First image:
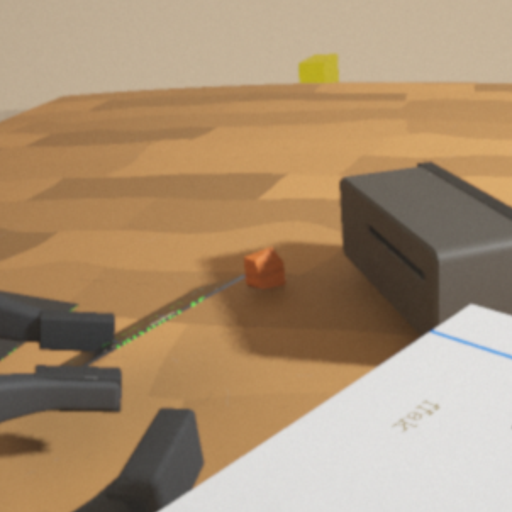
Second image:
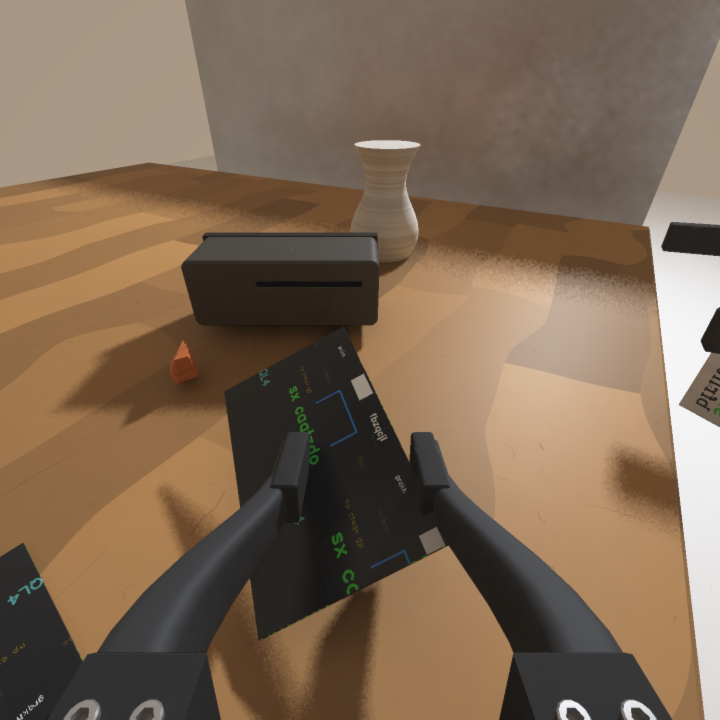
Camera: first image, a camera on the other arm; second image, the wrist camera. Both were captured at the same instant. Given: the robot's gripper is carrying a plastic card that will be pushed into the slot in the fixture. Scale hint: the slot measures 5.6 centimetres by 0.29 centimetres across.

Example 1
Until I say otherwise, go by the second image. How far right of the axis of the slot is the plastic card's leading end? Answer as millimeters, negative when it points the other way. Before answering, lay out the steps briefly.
Tip at (283, 359), slot at (308, 284)
Gap along the axis ≈ 66.7 mm
Pushed straight in, it lands at (303, 286)
Its miss has a component of 4.2 px left
Scale that way ≈ 1.91 px/mm
Offset = 4.2 / 1.91 = 2.2 mm
Answer: -2.2

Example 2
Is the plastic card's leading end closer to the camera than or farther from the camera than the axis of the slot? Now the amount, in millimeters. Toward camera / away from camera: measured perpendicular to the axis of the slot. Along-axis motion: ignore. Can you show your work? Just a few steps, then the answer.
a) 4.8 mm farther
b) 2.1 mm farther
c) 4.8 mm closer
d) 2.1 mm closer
The second image: tip at (283, 359), slot at (308, 284)
The first image: tip at (218, 283), slot at (393, 251)
Let g be the gap along the axis, d the offset away from the second image's camera, and s the offset to the right in the second image
s ≈ -2.2 mm
In the second image it looks 30.5 mm out along the axis: 0.43 g + 0.9 d + 0.01 s = 30.5
In the first image it looks 63.7 mm out along the axis: 0.94 g + 0.22 d - 0.26 s = 63.7
Solving: g = 66.7 mm, d = 2.1 mm
Answer: b

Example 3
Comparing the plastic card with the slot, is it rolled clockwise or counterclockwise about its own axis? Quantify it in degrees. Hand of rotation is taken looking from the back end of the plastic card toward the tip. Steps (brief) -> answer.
Across its tip, its midline runs from (227, 389) to (341, 328)
Matched to the slot, that would run from (216, 374) to (345, 346)
So it's rolled about 23° counterclockwise
Answer: Counterclockwise, 23°

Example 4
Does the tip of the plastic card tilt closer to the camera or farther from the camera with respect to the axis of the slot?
Closer

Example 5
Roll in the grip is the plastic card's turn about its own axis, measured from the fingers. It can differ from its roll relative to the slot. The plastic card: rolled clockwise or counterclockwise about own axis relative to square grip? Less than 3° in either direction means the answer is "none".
Counterclockwise

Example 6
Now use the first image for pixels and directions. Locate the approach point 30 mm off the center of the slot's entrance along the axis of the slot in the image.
(317, 264)

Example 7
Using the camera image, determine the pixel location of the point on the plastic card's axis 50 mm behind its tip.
(98, 350)

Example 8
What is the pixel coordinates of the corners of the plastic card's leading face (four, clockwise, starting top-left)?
(196, 288), (243, 274), (244, 277), (197, 290)

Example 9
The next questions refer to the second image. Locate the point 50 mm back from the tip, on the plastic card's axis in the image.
(316, 469)

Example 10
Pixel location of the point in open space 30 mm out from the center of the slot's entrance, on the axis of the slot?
(301, 312)

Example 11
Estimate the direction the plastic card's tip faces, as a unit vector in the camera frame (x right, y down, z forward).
[-0.33, -0.68, 0.65]

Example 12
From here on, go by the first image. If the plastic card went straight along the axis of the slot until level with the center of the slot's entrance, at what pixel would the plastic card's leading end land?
(391, 251)

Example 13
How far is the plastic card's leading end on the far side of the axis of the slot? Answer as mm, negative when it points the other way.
2.9
